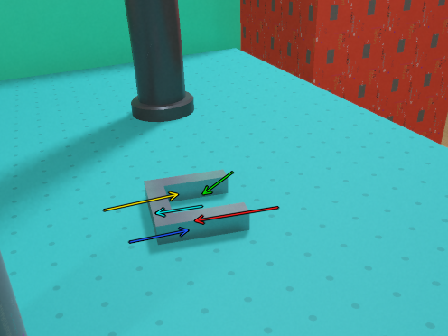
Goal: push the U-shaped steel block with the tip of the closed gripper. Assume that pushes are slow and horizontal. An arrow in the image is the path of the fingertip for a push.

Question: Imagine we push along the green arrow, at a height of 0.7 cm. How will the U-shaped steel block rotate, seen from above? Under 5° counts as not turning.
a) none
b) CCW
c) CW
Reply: a
